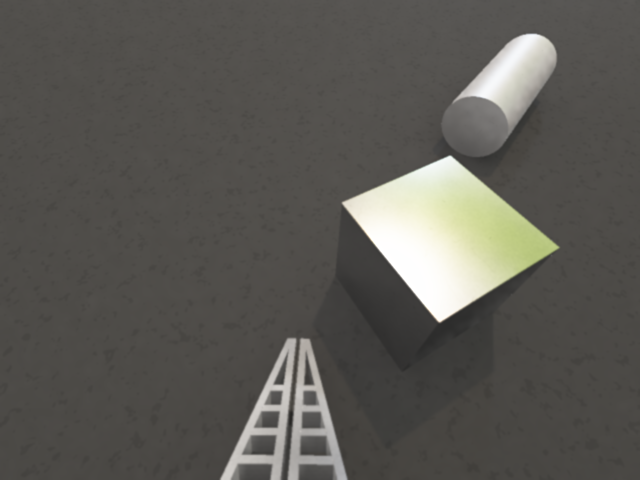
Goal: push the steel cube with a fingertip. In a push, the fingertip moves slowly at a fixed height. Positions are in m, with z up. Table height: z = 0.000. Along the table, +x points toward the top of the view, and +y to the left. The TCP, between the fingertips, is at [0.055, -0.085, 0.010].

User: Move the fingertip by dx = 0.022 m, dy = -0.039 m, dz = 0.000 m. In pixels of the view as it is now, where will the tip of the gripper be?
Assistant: [386, 297]

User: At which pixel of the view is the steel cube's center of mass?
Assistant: [426, 264]

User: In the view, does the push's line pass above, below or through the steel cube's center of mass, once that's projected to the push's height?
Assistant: Through it

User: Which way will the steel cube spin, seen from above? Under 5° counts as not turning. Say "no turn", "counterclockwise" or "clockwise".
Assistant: no turn

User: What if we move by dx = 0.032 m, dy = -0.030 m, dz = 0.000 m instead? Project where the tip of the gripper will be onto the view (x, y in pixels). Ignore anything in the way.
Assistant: [364, 277]
